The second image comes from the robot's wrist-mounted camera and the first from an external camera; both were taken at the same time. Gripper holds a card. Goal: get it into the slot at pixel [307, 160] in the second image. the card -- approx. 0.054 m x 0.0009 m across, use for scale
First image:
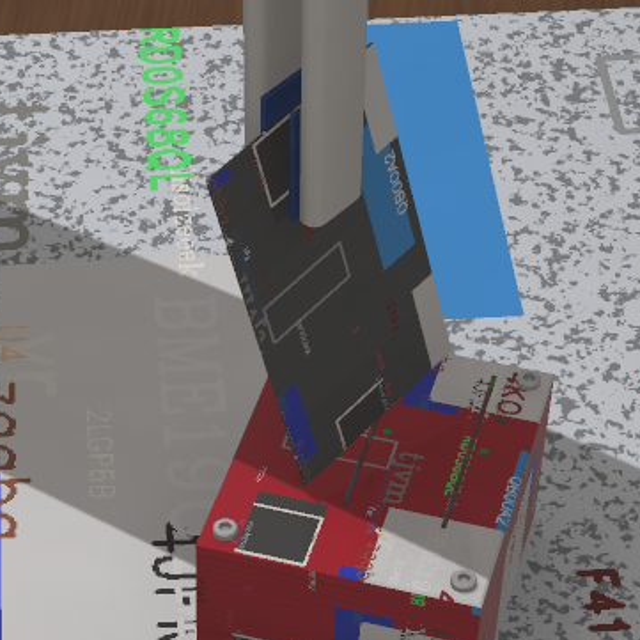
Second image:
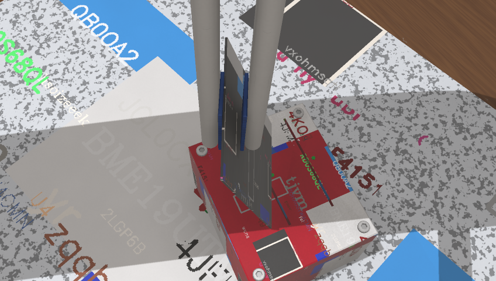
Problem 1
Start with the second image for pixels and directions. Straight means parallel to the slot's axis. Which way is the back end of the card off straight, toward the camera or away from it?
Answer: Toward the camera, by 10°.
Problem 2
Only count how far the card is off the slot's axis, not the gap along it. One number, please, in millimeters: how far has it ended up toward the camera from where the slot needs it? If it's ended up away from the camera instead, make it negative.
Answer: +15 mm
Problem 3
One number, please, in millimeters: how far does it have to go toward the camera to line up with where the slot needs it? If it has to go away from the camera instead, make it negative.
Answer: -15 mm
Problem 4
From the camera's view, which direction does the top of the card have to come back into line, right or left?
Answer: Right
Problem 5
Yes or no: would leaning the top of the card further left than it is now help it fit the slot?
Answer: no
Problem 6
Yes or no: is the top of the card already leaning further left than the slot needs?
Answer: yes
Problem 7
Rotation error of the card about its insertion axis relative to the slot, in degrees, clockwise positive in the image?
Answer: +26
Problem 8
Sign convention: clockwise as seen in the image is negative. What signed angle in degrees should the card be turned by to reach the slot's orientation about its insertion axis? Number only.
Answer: 26
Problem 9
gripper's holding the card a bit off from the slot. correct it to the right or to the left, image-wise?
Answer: to the right
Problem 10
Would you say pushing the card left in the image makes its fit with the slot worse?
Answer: Yes
